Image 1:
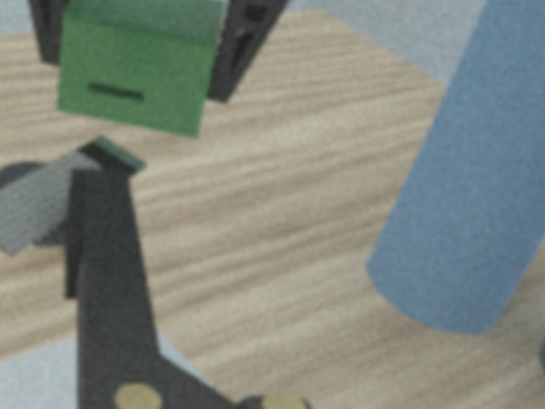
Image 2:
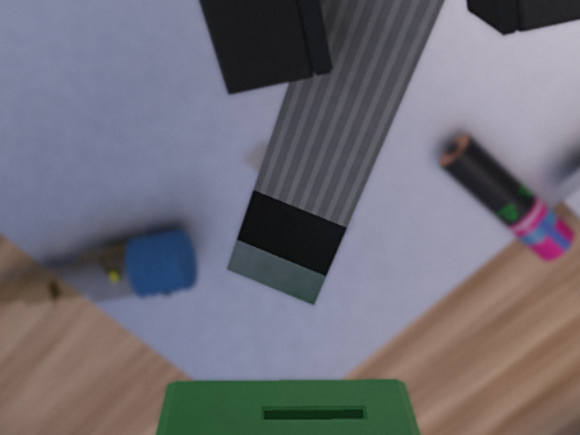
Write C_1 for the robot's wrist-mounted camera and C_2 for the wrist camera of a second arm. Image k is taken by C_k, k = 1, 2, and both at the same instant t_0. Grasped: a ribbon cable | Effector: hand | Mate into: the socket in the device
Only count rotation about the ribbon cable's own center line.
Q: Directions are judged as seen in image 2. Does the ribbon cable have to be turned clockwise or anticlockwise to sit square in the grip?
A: anticlockwise
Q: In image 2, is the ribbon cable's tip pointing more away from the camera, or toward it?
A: away
